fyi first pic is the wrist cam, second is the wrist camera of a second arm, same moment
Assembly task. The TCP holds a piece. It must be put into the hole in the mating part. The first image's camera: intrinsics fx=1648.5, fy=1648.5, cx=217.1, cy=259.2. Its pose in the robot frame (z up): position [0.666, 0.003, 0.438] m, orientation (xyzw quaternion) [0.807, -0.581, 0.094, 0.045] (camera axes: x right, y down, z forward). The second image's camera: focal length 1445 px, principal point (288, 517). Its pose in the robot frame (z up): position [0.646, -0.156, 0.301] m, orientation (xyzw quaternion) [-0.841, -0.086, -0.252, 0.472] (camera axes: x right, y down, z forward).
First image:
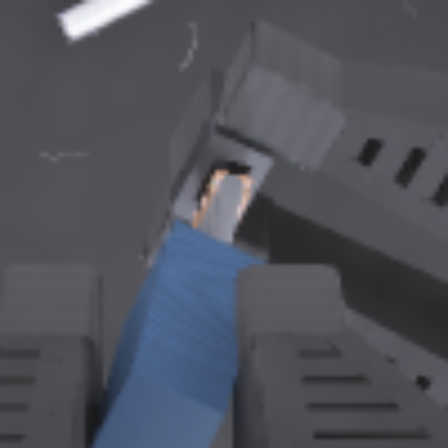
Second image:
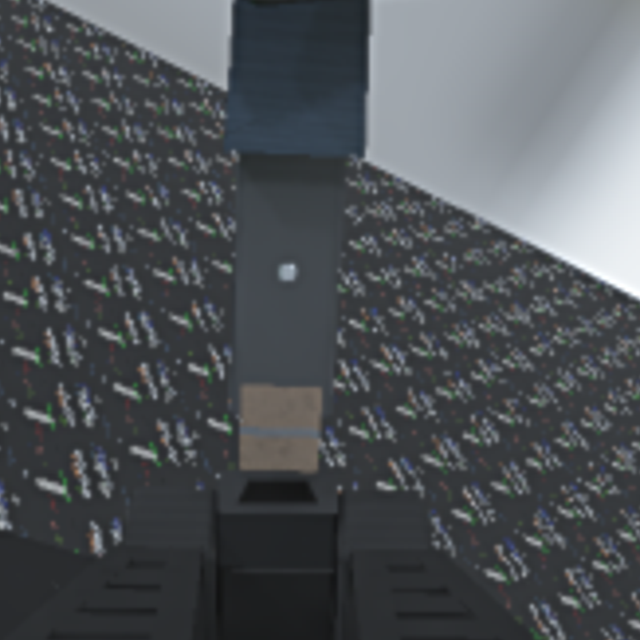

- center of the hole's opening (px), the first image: (221, 186)
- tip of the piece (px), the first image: (222, 198)
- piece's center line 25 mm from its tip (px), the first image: (201, 270)
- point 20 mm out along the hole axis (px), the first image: (226, 256)
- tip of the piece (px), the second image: (277, 462)
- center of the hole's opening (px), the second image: (277, 491)
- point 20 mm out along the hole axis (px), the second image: (280, 310)
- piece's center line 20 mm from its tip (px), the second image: (287, 266)
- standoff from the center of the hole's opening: 3.5 mm
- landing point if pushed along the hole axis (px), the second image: (277, 491)
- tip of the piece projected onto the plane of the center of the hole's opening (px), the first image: (221, 186)
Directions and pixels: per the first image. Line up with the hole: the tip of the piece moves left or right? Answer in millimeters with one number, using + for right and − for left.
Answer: 0.0
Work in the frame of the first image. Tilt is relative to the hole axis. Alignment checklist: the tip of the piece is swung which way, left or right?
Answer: right
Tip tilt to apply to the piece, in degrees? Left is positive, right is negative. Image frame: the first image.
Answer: +6°
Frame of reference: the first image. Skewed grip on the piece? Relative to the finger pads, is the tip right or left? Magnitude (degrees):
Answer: 7 degrees right
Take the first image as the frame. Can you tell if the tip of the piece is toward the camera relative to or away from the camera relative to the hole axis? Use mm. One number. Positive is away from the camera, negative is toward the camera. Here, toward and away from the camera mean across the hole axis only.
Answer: 0.1
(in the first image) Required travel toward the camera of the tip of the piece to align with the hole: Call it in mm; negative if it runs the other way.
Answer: 0.1
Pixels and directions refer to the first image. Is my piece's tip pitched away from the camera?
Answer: Yes.
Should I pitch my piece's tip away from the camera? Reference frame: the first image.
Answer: No.
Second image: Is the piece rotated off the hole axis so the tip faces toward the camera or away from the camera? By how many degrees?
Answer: 9 degrees toward
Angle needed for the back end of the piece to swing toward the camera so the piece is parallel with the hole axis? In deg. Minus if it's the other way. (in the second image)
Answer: 9
